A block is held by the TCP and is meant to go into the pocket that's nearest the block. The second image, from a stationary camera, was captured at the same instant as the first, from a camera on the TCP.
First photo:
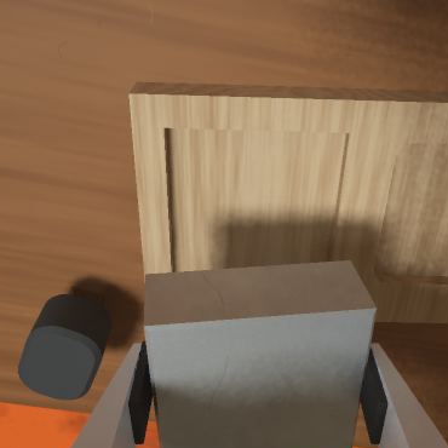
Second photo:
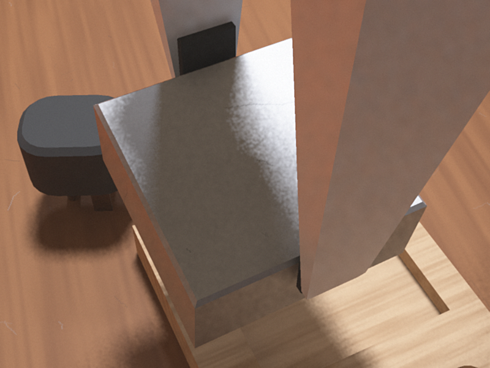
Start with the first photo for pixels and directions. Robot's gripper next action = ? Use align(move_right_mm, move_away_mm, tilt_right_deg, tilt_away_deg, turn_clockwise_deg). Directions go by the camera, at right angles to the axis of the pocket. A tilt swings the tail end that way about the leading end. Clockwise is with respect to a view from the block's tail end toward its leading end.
align(2.5, -22.5, -7, -1, 2)
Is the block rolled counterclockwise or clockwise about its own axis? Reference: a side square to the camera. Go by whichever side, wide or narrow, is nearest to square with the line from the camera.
Clockwise
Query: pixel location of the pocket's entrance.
(253, 214)
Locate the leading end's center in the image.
(248, 344)
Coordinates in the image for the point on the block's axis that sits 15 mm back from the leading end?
(255, 378)
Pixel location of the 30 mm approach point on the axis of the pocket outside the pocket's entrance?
(254, 259)
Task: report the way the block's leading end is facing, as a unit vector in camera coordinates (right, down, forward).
[-0.13, -0.56, 0.82]
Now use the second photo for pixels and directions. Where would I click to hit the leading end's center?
(248, 207)
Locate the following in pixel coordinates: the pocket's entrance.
(314, 269)
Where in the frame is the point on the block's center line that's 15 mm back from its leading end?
(252, 174)
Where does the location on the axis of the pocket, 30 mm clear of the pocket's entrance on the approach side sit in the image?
(324, 209)
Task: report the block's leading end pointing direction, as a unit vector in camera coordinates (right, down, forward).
[-0.06, 0.54, 0.84]
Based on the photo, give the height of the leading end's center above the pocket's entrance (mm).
42
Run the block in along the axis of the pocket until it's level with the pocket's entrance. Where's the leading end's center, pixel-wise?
(246, 293)
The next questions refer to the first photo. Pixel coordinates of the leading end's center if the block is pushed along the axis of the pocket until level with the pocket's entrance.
(247, 270)
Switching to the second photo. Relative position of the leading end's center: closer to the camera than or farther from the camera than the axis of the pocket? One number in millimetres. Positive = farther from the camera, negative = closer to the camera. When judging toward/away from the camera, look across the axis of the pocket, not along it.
-11
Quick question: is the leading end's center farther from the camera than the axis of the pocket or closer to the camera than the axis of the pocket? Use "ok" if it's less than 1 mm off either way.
Closer
